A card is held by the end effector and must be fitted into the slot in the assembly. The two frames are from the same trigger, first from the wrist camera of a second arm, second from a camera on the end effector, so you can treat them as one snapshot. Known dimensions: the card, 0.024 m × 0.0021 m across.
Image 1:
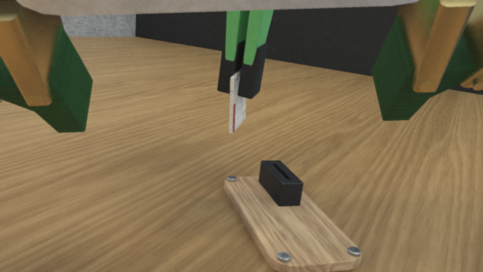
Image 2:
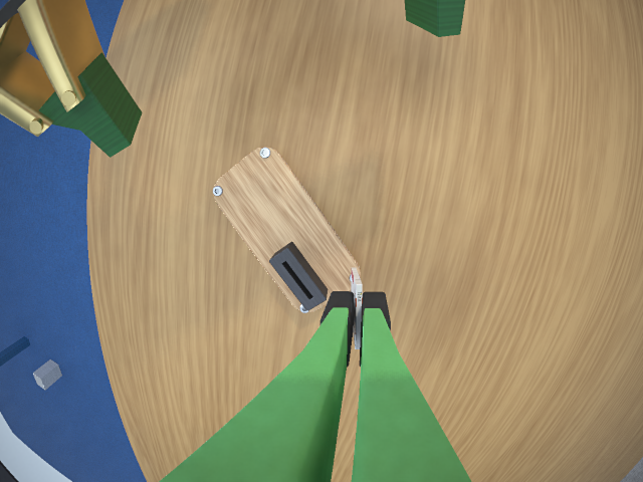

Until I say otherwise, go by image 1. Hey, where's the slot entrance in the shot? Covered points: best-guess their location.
[281, 170]

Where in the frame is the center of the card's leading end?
[237, 125]

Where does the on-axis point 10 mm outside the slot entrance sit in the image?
[283, 154]

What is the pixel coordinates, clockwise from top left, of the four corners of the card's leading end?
[242, 117], [245, 118], [232, 133], [228, 133]

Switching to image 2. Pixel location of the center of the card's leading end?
[353, 294]

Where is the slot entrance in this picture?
[297, 280]

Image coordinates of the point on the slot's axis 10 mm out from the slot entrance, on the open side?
[294, 288]

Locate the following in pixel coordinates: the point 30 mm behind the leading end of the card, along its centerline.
[358, 316]

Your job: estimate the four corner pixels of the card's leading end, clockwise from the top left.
[351, 267], [355, 267], [355, 319], [351, 319]

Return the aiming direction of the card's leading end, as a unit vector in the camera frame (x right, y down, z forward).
[0.05, -0.09, 1.00]

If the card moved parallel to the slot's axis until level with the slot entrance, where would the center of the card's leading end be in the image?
[352, 276]

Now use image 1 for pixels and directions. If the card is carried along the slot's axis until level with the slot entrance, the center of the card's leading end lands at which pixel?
[233, 162]

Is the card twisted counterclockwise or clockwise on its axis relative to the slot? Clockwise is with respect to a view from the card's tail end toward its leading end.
clockwise

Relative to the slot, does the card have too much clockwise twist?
Yes.

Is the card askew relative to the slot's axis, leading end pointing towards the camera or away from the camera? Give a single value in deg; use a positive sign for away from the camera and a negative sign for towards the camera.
8

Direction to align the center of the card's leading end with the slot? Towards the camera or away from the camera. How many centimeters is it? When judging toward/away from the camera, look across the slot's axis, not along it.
towards, 0.3 cm

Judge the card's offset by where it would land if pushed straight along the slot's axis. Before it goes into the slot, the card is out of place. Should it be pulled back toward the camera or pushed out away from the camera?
Pulled back

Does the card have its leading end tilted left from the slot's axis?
no

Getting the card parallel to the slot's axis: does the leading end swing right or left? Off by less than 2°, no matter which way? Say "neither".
left
